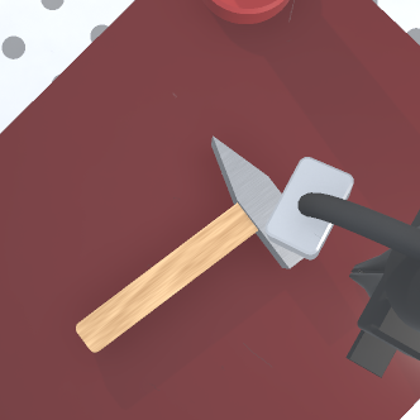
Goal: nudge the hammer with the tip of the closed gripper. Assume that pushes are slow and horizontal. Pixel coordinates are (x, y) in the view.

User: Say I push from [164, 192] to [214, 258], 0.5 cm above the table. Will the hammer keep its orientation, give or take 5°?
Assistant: No.

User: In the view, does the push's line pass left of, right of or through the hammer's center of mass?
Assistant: Left of it

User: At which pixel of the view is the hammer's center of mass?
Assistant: [256, 215]

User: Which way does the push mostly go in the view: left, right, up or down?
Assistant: down
